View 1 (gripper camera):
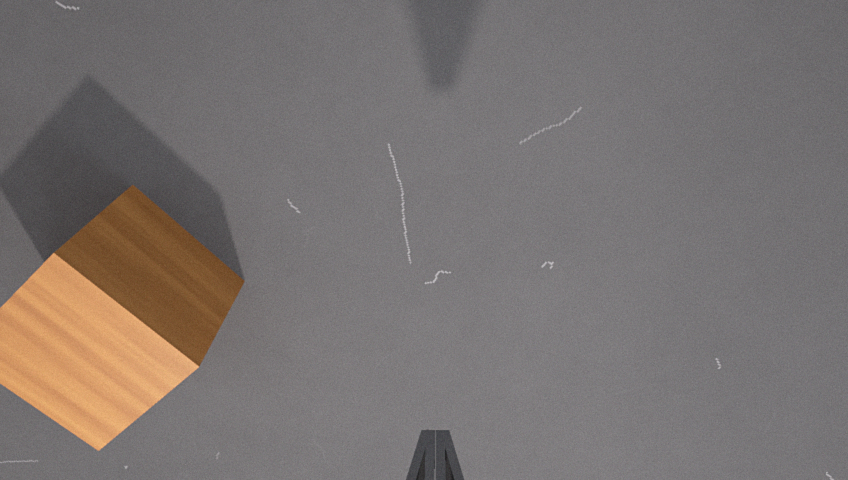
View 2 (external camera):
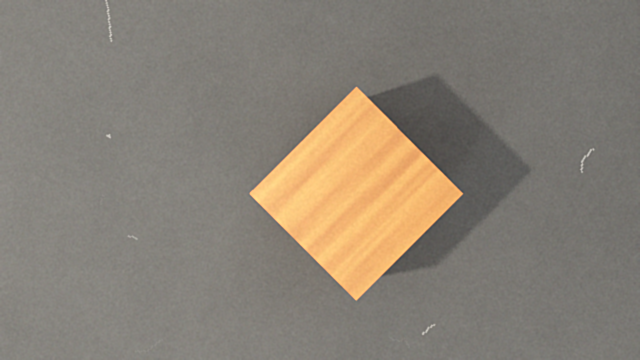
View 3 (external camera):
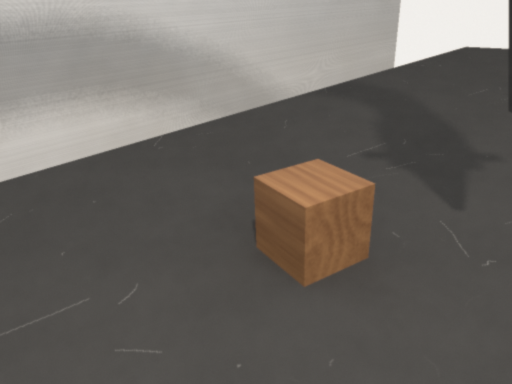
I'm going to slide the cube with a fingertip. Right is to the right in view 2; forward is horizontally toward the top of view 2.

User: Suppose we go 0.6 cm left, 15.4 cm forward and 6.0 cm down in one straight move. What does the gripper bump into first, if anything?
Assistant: The cube
